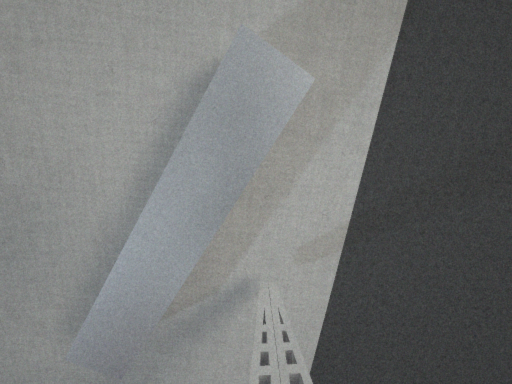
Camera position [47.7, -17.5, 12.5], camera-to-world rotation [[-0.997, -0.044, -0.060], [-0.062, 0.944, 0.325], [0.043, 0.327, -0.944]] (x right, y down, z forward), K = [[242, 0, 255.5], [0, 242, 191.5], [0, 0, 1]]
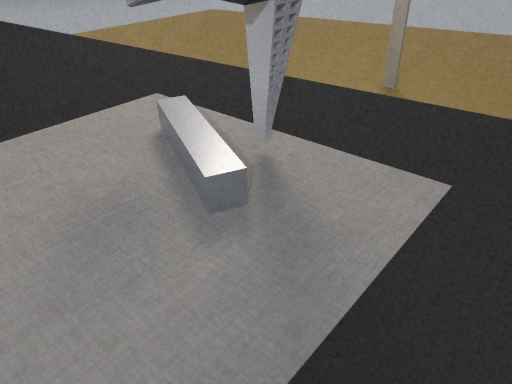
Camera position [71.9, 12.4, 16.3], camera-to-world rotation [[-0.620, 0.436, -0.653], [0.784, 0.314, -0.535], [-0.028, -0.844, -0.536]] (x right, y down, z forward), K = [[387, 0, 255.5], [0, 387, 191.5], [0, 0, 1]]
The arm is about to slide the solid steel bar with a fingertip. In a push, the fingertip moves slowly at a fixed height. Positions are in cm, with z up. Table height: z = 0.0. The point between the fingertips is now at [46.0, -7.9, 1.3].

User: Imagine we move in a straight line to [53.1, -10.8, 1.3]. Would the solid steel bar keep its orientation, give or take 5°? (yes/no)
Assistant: no

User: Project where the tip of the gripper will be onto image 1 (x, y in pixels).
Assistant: [133, 239]

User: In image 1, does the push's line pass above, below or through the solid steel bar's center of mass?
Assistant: Below it
